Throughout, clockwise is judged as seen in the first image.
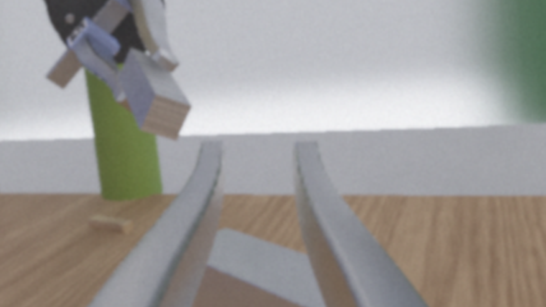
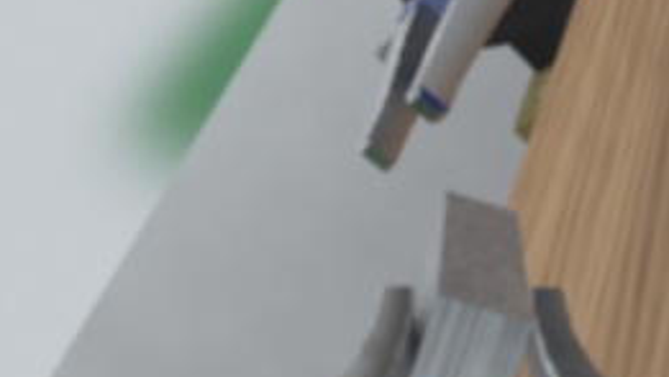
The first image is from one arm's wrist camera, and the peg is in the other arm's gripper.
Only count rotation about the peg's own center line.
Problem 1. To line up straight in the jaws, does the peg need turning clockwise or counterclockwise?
Clockwise

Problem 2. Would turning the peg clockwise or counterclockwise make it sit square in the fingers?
Clockwise

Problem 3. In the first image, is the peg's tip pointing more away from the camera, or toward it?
Toward
